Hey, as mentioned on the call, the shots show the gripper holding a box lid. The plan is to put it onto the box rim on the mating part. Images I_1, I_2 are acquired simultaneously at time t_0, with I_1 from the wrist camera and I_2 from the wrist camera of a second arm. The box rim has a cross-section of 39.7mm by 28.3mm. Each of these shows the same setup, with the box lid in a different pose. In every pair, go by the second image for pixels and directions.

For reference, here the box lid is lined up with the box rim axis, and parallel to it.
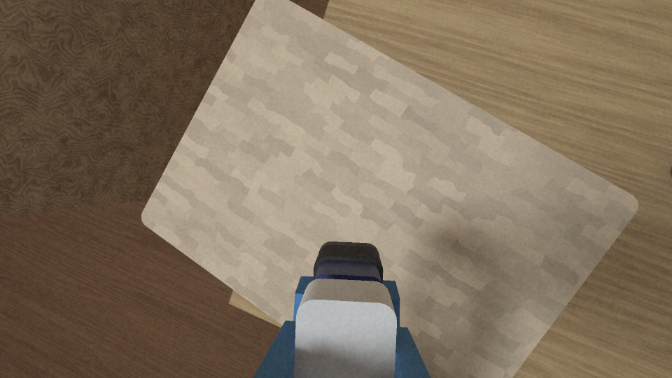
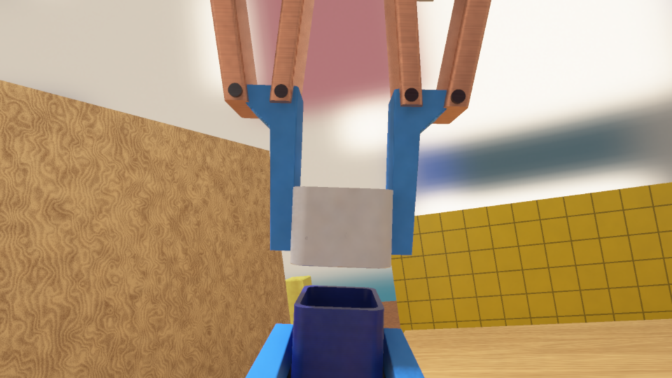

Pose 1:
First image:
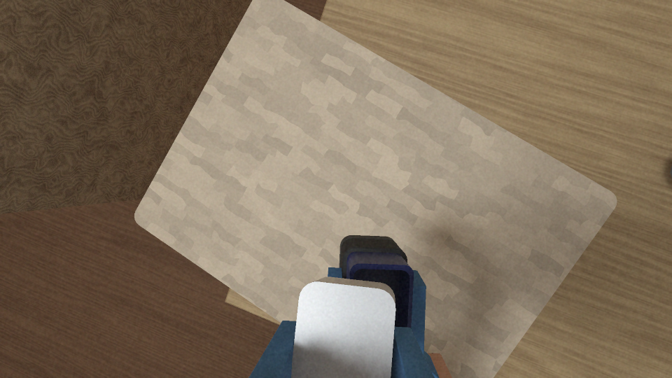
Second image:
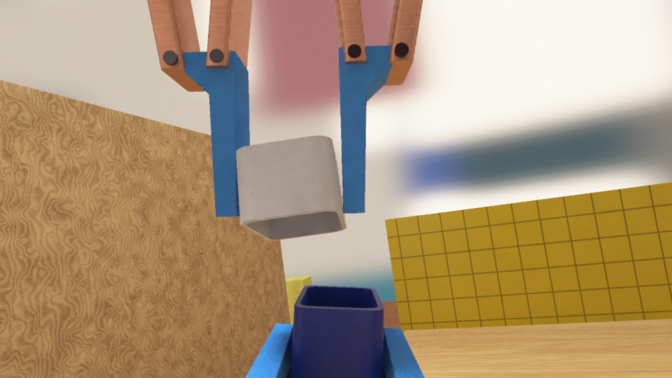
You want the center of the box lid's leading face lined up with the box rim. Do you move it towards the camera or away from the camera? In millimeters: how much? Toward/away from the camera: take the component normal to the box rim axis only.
2 mm away
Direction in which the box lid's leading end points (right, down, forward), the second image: [0.13, 0.96, -0.27]

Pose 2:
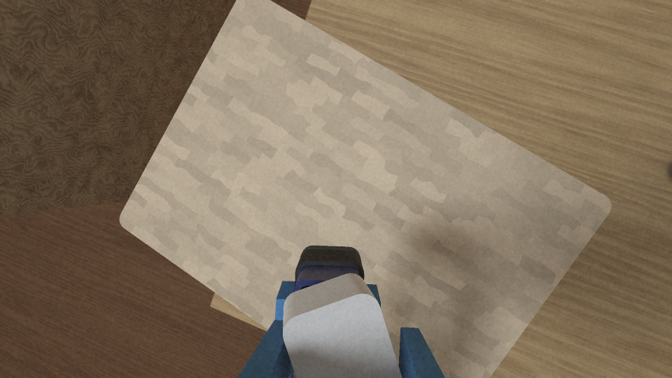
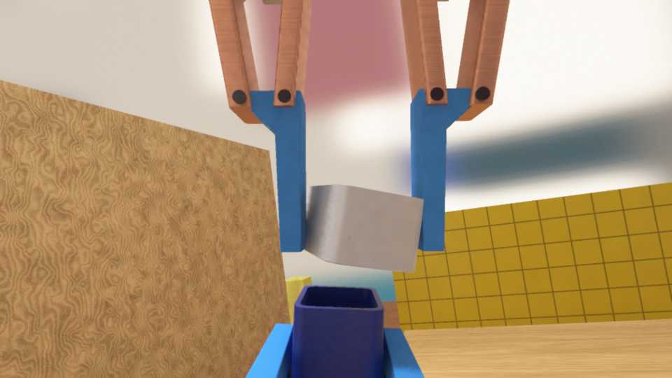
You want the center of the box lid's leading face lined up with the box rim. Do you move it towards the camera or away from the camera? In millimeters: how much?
3 mm towards
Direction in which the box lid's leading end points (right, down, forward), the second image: [-0.15, 0.99, -0.07]

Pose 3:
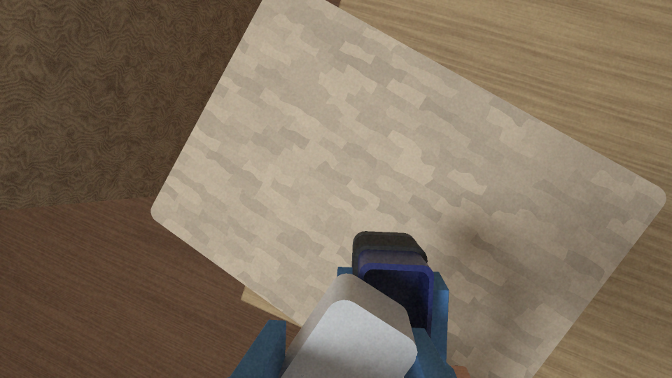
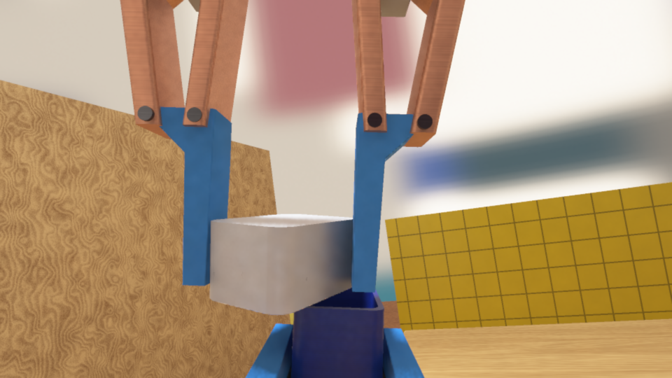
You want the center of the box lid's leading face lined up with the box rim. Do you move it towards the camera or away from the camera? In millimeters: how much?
7 mm away
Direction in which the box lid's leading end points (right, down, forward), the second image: [-0.02, 1.00, 0.01]

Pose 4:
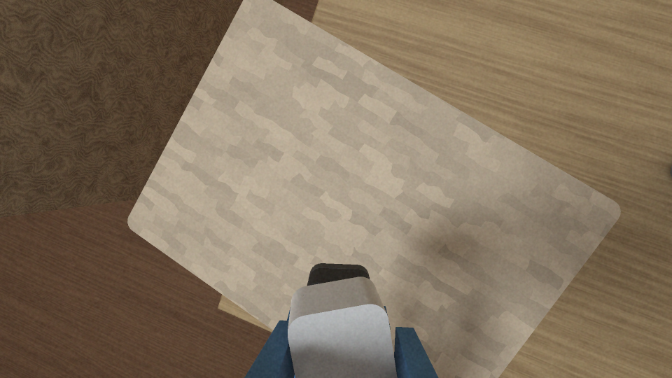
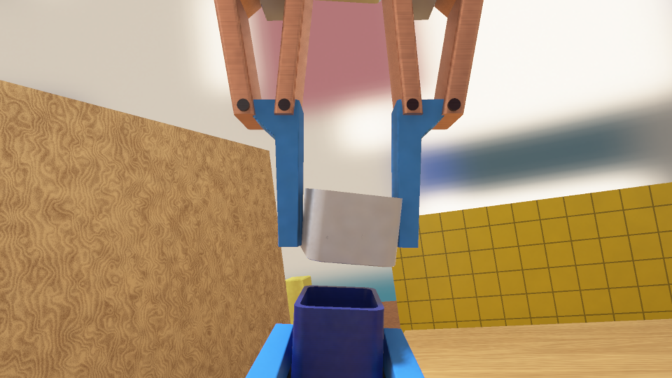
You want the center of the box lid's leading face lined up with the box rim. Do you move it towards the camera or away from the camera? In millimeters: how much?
15 mm towards
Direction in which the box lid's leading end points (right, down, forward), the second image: [-0.11, 0.99, -0.01]

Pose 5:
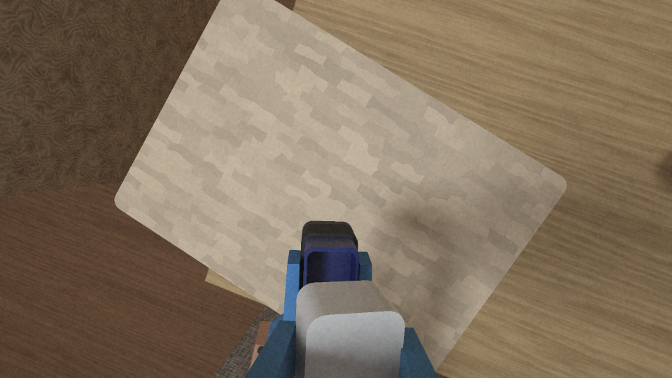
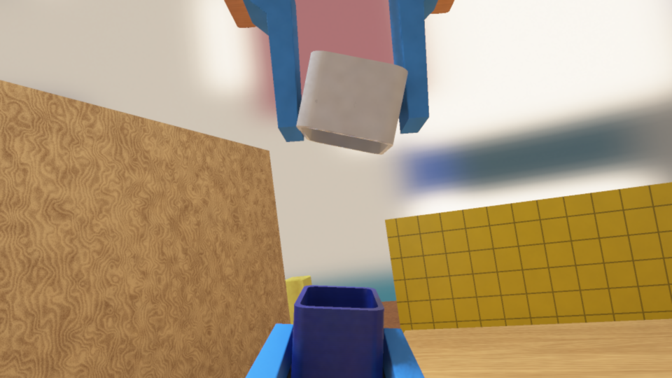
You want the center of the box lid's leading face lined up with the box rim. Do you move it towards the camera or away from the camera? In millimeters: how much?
0 mm
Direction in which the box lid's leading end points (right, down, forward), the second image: [-0.20, 0.98, 0.01]
